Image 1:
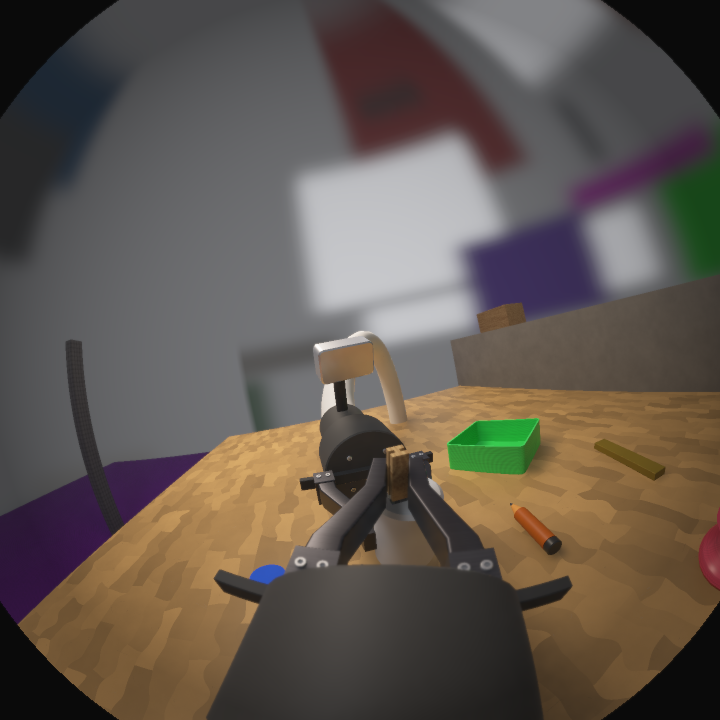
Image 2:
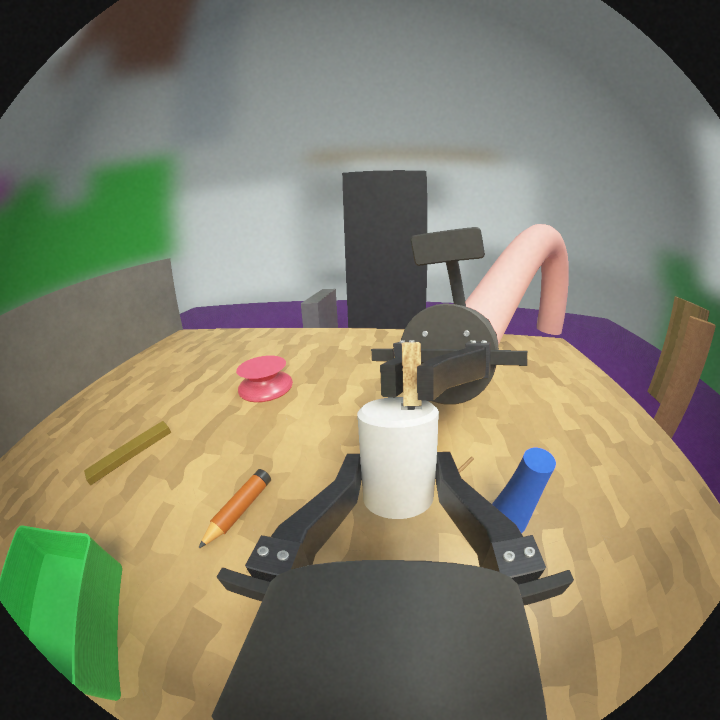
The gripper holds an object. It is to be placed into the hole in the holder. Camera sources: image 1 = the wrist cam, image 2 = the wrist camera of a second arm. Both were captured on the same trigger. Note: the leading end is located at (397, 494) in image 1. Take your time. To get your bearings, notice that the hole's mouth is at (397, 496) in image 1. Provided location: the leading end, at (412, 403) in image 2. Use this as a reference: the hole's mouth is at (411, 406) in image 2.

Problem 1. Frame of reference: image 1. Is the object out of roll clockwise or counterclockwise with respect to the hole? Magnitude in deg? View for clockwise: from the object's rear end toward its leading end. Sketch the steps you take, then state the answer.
Across its leading end, its midline runs from (389, 496) to (404, 492)
Matched to the hole, that would run from (389, 496) to (404, 492)
So it's rolled about 0°
Final answer: 0°
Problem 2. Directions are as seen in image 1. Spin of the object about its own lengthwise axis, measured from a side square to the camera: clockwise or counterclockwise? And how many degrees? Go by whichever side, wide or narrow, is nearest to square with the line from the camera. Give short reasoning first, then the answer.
Across its leading end, its midline runs from (389, 496) to (404, 492)
Square to the camera, that would run from (389, 494) to (404, 494)
So it's rolled about 22° counterclockwise
Final answer: Counterclockwise, 22°
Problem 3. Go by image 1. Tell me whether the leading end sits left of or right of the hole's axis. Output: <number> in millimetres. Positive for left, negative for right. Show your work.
Leading end at (397, 494), hole at (397, 496)
Gap along the axis ≈ 1.7 mm
Pushed straight in, it lands at (396, 496)
Its miss has a component of 0.7 px left
Scale that way ≈ 1.72 px/mm
Offset = 0.7 / 1.72 = 0.4 mm
Final answer: 0.4
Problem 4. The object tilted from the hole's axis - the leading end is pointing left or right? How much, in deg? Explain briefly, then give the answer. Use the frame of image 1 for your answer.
Leading end at (397, 494)
30 mm back along its center line: (397, 453)
If it were straight, that would be at (397, 453)
The difference has a component of 0.0 px left
At about 1.91 px/mm, that's 0.0 / 1.91 = 0.0 mm
Its rear end leans asin(0.0 / 30) = 0° that way
Final answer: 0°
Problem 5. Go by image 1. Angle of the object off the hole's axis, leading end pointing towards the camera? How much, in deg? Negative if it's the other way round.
0
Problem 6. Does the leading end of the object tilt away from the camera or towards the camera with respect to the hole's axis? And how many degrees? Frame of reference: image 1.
0°
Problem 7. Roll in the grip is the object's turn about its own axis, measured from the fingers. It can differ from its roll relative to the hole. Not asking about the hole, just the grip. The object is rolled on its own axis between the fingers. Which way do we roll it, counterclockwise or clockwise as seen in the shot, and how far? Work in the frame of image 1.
Clockwise, 23°
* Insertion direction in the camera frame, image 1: [0.06, 0.97, 0.24]
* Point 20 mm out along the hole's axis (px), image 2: (410, 369)
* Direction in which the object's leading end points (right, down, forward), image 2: [0.06, 0.99, 0.15]
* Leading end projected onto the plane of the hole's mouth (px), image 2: (412, 406)
